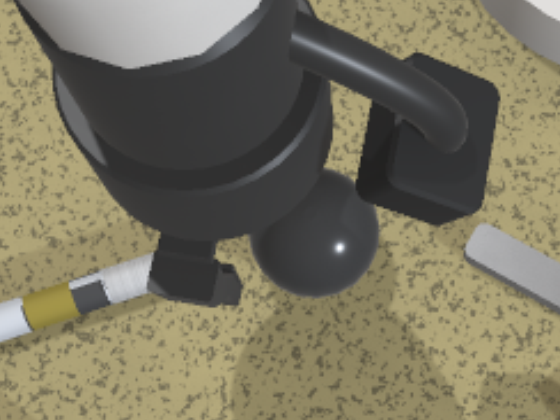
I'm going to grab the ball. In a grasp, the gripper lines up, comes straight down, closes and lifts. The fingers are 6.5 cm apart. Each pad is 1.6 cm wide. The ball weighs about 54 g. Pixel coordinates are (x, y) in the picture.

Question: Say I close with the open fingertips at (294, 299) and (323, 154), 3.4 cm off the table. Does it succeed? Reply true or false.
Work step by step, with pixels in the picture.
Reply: Way in: clear.
The fingers overlap it by 2.1 cm from their tips.
Width at the pads: 5.3 cm
Once gripped, the pads press on it about 10° from head-on.
Weight: about 54 g
Center of mass: (314, 232), 0.2 cm horizontally from the middle of where it's gripped
The pads can hold that.
Answer: true
